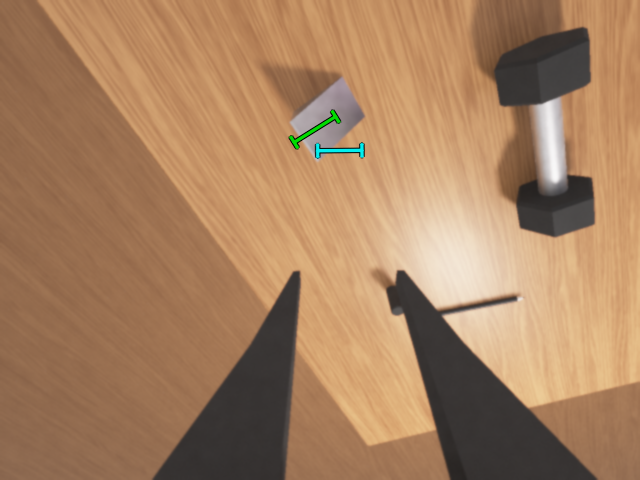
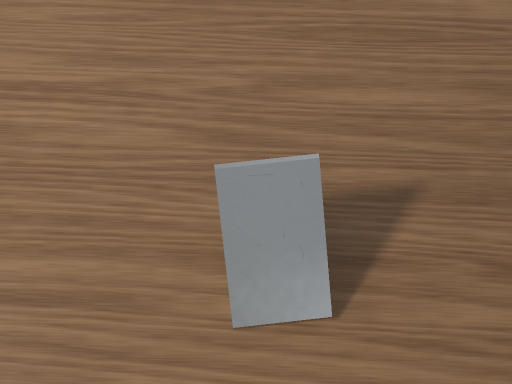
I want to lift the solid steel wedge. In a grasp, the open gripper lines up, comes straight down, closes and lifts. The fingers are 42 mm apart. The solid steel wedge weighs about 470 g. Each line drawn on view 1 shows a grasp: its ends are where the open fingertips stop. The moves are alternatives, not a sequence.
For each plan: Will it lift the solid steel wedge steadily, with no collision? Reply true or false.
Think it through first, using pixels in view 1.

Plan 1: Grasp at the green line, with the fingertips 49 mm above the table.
Open fingertips: (294, 142) and (335, 116)
Way in: clear.
Between the pads: nothing. They close 3 mm short of it.
Answer: false

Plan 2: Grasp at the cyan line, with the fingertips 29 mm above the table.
Open fingertips: (317, 150) and (361, 150)
Way in: a finger hits the solid steel wedge at (315, 159).
Answer: false
